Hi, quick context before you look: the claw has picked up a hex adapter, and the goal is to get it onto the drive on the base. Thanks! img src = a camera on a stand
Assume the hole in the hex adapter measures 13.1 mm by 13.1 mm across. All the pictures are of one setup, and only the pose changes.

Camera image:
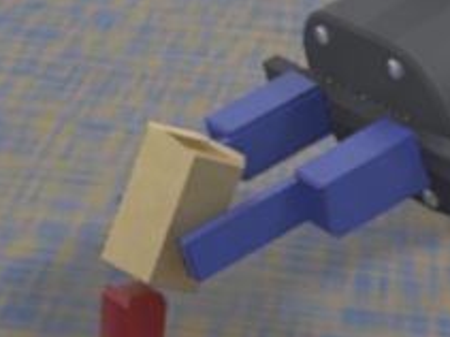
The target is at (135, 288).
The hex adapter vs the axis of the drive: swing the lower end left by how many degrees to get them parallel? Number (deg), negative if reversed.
-15.2
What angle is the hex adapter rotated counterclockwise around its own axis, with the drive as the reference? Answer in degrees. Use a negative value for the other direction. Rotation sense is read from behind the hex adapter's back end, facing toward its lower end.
-7.0
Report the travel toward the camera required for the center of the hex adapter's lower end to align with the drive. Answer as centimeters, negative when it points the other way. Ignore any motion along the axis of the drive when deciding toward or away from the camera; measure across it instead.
0.22
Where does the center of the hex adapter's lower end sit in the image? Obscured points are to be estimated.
(150, 270)
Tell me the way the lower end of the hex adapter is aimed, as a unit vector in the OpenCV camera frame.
[-0.34, 0.94, 0.09]

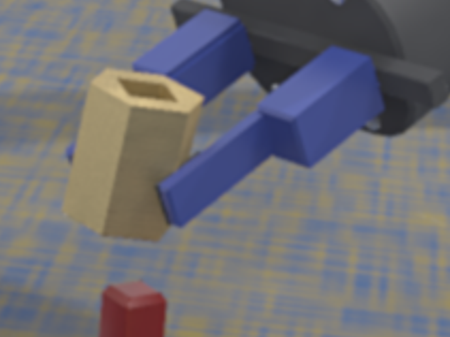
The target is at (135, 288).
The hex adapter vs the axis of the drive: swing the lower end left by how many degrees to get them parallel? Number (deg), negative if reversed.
-8.0
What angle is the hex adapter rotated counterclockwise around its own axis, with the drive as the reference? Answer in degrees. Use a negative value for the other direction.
-18.0
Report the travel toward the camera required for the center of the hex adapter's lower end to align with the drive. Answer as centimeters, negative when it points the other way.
-0.36
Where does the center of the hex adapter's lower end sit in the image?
(117, 218)
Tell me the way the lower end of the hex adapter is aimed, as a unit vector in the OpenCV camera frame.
[-0.21, 0.95, 0.22]

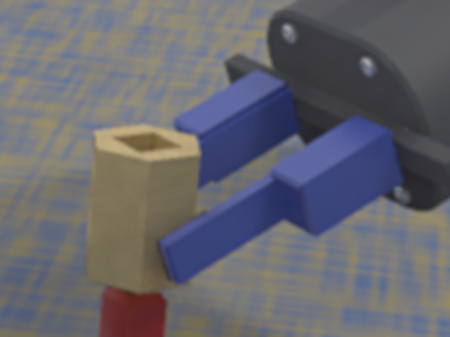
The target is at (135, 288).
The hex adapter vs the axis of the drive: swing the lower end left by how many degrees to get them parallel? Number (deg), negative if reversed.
0.0
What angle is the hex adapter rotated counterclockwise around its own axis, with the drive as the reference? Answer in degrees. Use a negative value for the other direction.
0.0
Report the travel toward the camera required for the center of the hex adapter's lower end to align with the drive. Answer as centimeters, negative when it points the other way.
0.00
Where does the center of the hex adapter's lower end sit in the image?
(136, 272)
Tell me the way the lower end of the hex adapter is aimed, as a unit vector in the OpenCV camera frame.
[-0.07, 0.98, 0.19]

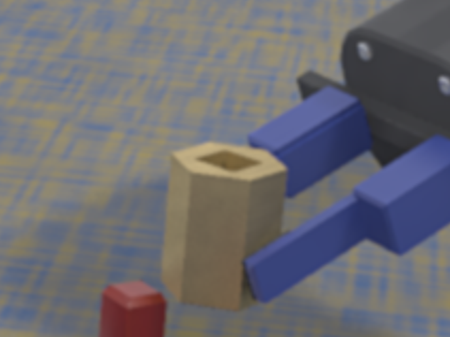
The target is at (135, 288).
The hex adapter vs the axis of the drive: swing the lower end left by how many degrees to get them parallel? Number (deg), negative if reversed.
0.0
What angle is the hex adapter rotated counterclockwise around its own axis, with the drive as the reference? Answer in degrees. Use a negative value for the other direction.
15.9
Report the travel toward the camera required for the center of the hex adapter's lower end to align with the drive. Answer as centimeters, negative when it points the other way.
0.40
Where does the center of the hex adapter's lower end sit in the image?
(217, 290)
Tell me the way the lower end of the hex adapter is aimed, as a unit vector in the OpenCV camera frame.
[-0.07, 0.98, 0.19]

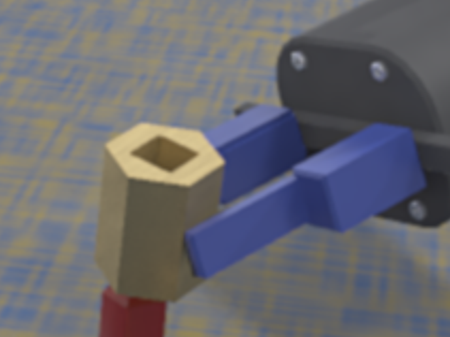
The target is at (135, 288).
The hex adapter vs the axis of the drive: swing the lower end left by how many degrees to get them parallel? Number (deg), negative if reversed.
-1.4
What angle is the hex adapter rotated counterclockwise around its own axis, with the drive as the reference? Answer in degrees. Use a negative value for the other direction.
21.4
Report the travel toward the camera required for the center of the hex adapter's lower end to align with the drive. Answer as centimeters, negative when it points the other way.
-0.06
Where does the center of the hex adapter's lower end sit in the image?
(151, 269)
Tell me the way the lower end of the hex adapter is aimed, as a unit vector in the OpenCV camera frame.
[-0.09, 0.90, 0.42]

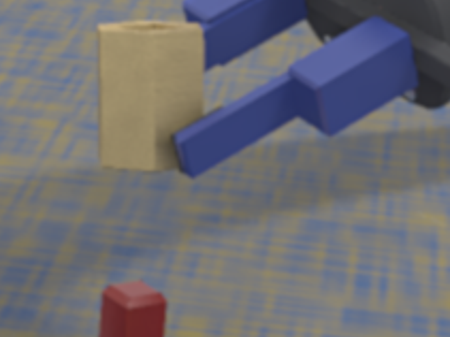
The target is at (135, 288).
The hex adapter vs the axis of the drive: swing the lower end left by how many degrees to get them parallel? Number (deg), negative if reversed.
4.9
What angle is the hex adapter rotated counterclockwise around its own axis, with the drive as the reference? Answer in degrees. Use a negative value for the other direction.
0.9
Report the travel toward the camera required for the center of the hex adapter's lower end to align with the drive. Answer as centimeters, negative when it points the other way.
0.67
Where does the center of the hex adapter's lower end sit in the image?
(150, 162)
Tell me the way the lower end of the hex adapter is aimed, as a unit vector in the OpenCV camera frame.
[0.01, 1.00, 0.05]

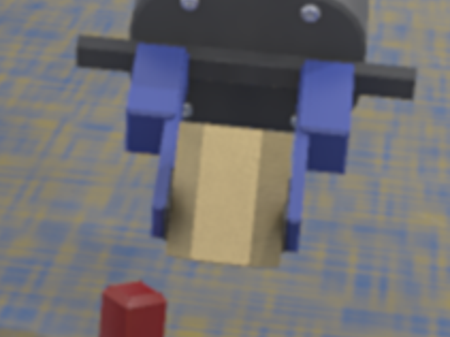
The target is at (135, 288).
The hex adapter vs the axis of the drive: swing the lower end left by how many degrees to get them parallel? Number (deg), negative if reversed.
-1.2
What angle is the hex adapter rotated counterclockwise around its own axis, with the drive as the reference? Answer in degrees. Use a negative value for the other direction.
20.3
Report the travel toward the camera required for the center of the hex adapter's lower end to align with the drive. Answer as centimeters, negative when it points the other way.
1.42
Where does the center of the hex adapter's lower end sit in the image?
(222, 261)
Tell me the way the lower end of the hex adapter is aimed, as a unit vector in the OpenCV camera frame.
[-0.11, 0.99, -0.11]

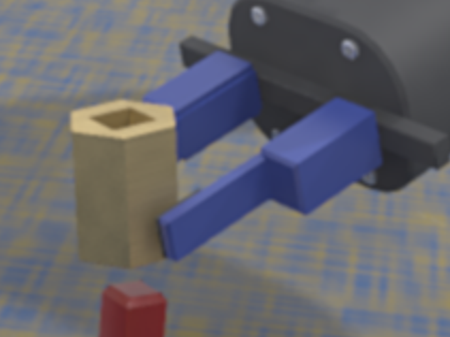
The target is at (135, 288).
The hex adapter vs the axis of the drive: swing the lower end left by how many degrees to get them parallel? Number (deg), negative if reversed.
6.8
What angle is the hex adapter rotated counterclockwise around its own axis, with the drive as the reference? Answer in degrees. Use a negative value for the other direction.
-0.4
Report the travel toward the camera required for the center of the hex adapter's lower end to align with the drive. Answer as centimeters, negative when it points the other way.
0.39
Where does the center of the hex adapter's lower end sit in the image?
(128, 247)
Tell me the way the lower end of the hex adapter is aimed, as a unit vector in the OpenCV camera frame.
[0.05, 0.97, 0.23]
